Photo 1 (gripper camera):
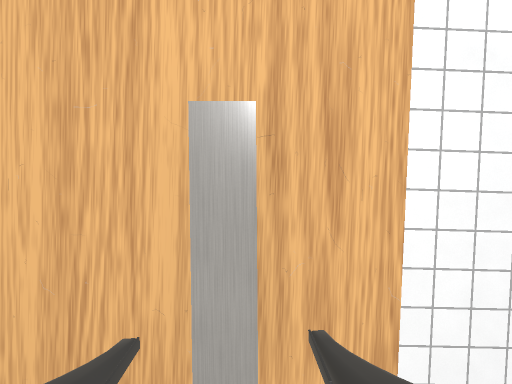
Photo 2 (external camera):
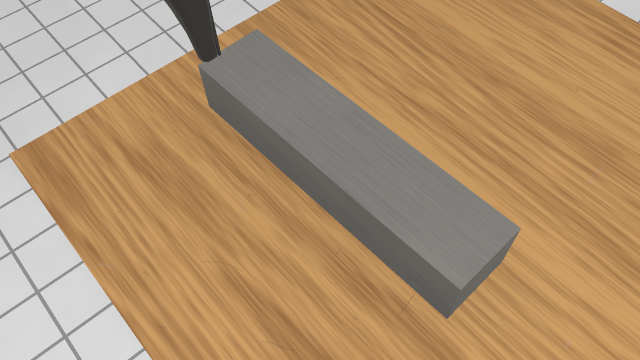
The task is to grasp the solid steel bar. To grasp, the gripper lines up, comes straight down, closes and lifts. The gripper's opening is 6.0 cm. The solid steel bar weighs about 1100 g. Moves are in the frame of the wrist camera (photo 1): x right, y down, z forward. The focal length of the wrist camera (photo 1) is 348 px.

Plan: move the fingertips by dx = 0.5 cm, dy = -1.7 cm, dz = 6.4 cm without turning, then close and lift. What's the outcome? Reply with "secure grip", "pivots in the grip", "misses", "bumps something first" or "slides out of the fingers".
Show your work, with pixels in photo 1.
Open fingertips: (189, 259) and (300, 255)
Their height above the table: 1.6 cm
Way in: clear.
The fingers overlap it by 1.1 cm from their tips.
Width at the pads: 3.4 cm
Once gripped, the pads press on it head-on.
Weight: about 1100 g
Center of mass: (225, 241), 0.9 cm horizontally from the middle of where it's gripped
The pads can hold that.
Answer: secure grip

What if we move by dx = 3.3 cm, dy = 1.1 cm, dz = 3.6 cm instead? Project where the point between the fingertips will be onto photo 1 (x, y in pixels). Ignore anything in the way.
(302, 330)

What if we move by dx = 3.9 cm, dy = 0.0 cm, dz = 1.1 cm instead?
(328, 326)

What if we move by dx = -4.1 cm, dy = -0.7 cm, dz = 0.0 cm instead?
(109, 320)
